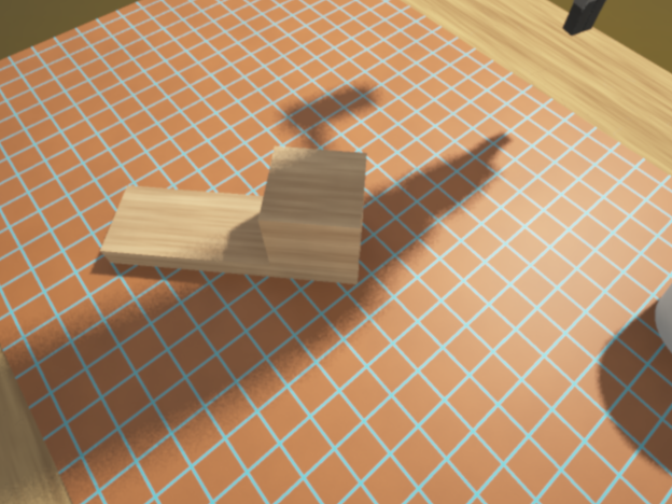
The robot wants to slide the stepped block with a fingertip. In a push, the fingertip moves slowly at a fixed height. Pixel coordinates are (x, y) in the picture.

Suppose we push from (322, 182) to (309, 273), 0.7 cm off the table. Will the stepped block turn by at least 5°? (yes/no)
yes
